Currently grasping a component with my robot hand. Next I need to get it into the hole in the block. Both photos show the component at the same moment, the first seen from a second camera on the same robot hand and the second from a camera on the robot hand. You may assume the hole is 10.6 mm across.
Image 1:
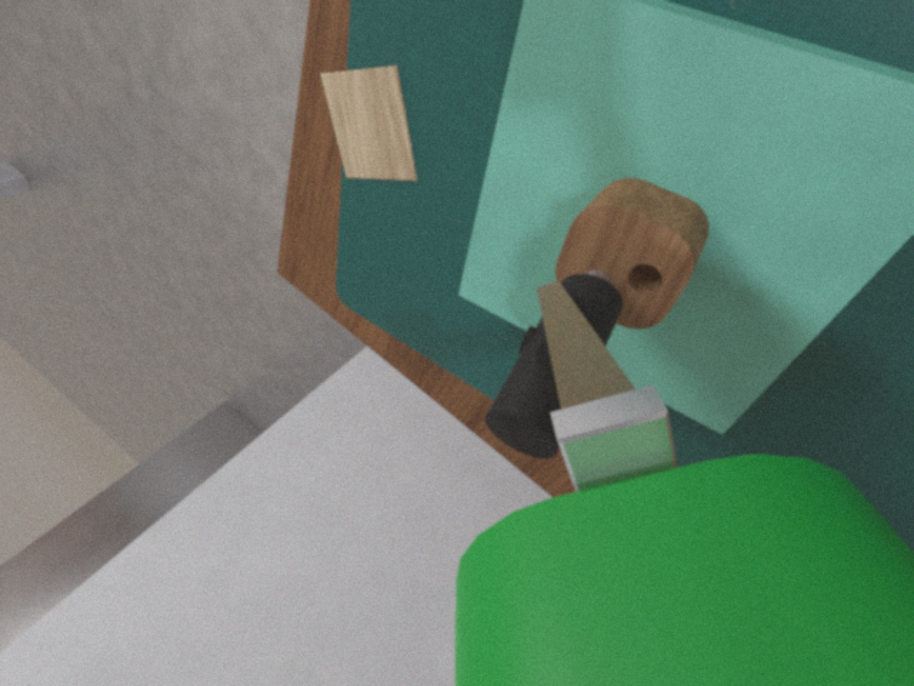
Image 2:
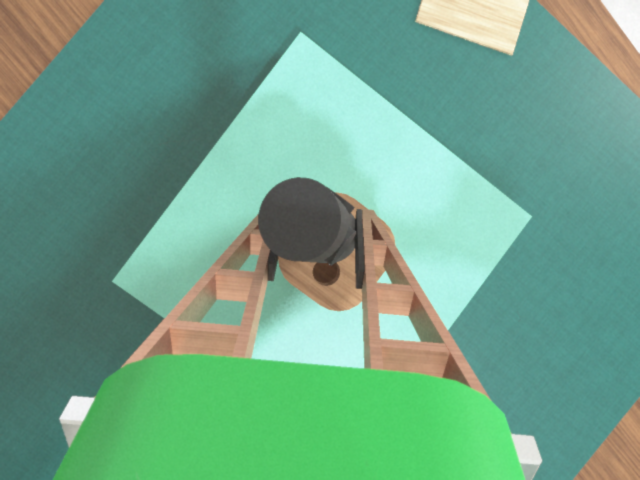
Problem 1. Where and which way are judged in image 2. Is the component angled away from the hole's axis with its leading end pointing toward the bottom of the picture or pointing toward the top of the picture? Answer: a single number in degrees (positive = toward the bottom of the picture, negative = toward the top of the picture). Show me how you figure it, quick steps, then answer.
Leading end at [332, 234]
50 mm back along its center line: [308, 223]
If it were straight, that would be at [353, 241]
The difference has a component of 17.3 px toward the top of the picture
At about 3.56 px/mm, that's 17.3 / 3.56 = 4.9 mm
Its rear end leans asin(4.9 / 50) = 6° that way, so its leading end points toward the bottom of the picture
So: 6
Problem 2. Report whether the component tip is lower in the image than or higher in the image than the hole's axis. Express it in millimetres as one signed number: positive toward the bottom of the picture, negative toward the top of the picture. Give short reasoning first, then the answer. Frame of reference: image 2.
Leading end at [332, 234], hole at [326, 272]
Gap along the axis ≈ 1.4 mm
Pushed straight in, it lands at [332, 234]
Its miss has a component of 37.2 px toward the top of the picture
Scale that way ≈ 2.61 px/mm
Offset = 37.2 / 2.61 = 14.3 mm
So: -14.3
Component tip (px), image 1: [599, 280]
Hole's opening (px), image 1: [644, 279]
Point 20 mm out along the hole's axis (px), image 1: [627, 309]
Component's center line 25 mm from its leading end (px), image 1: [572, 333]
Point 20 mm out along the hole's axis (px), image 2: [332, 278]
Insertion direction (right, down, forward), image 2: [-0.09, -0.04, 0.99]
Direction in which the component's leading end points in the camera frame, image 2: [0.16, 0.05, 0.99]
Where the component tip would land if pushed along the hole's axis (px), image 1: [600, 278]
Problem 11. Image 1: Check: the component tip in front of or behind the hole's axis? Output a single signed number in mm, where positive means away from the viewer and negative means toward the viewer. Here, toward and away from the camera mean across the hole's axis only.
8.0
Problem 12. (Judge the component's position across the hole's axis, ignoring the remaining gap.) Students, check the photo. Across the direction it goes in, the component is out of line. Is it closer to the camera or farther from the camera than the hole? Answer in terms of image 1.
Farther
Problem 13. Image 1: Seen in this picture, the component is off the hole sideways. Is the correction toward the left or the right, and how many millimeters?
Toward the right, 11.9 mm
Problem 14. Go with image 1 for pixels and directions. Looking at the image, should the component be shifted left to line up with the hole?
No
